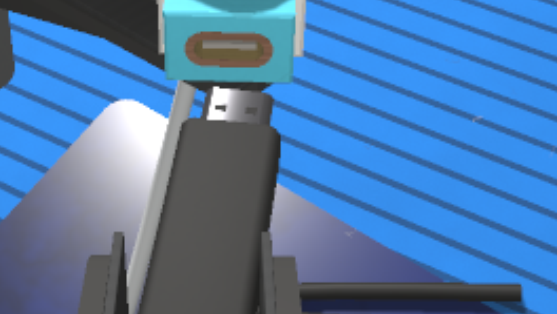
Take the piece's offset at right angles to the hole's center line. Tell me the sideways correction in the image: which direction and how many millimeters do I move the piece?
Left, 2 mm

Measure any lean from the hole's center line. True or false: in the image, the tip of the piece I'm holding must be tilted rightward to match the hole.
False

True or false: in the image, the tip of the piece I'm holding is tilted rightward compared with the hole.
True

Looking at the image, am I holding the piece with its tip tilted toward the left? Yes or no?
No

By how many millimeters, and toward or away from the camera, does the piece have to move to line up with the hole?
3 mm toward the camera.

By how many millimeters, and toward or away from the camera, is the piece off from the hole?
3 mm away from the camera.

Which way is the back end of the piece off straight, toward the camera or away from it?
Away from the camera, by 12°.
